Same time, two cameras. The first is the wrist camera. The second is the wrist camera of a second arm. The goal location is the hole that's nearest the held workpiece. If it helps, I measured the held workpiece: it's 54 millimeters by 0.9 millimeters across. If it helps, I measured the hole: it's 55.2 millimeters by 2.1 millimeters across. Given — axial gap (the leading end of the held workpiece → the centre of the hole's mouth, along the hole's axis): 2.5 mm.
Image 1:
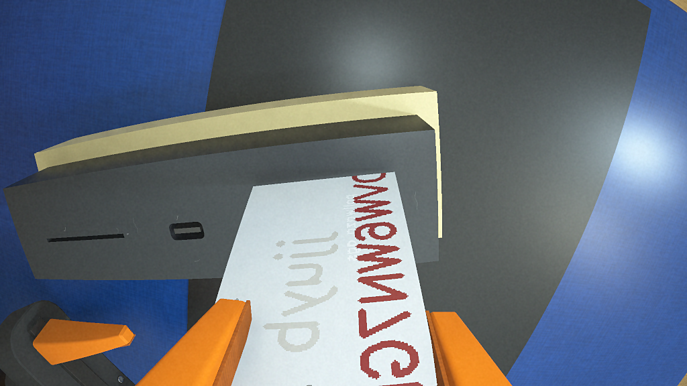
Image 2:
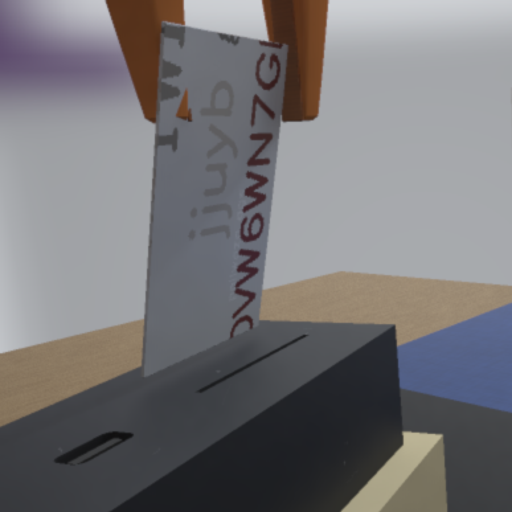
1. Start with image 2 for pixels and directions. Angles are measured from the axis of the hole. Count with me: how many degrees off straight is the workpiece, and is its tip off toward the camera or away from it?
8 degrees, away from the camera.
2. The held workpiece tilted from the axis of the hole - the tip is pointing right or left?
left
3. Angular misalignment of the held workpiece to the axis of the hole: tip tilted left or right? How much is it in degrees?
left, 11 deg
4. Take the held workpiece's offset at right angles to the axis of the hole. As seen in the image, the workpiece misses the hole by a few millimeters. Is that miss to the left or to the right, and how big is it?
To the left, 13.9 mm
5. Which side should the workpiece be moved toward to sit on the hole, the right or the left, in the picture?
right
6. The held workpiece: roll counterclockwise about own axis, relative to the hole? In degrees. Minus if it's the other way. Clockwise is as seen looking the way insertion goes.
0
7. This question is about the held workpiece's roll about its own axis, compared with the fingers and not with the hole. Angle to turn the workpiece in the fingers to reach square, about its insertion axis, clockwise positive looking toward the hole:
+9°
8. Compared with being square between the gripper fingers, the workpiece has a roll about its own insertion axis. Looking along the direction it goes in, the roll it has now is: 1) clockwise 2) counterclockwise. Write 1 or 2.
2
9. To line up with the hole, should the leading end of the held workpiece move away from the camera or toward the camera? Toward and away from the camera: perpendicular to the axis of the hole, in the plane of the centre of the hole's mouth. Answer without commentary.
toward
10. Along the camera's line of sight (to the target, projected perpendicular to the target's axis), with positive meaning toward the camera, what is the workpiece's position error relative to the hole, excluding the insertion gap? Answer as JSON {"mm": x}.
{"mm": -10.2}
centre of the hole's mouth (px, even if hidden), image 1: (328, 219)
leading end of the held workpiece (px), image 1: (322, 179)
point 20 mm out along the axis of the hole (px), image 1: (325, 242)
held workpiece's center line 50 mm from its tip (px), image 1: (315, 276)
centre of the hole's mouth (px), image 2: (258, 360)
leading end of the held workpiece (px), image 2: (206, 348)
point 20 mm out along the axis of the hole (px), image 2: (250, 290)
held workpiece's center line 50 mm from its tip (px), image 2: (221, 176)
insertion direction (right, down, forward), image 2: [0.06, 0.97, 0.23]
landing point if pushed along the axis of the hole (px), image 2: (207, 357)
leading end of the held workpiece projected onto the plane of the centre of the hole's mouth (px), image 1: (323, 177)
